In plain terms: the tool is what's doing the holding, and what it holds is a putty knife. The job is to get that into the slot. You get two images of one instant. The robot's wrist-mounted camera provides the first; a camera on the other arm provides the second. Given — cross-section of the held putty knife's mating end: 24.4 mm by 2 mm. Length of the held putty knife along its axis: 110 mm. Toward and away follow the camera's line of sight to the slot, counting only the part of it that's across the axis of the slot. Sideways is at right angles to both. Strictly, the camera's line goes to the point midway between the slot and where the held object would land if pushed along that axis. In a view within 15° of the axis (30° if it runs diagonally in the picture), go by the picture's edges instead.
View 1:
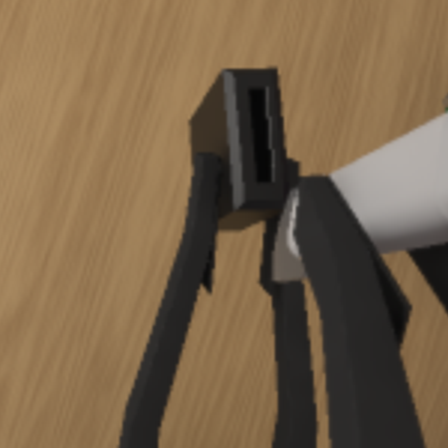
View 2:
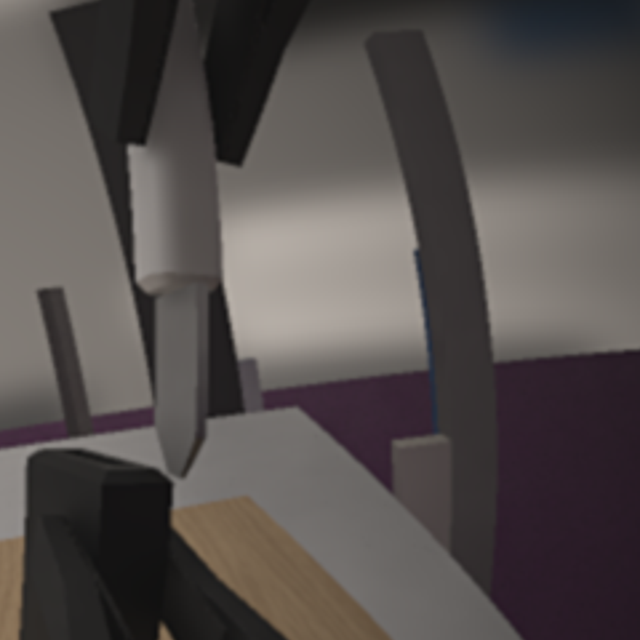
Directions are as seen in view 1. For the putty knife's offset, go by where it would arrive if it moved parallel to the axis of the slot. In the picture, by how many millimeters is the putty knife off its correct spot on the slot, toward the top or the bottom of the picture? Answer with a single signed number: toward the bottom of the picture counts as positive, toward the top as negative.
+27 mm

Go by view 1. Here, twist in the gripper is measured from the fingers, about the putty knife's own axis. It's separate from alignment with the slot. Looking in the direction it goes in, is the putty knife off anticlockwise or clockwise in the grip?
clockwise

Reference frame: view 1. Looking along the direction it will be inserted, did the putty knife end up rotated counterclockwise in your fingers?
No

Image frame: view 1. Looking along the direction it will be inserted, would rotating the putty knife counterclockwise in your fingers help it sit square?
Yes

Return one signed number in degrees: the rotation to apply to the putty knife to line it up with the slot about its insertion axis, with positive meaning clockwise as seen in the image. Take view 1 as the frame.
-15.1
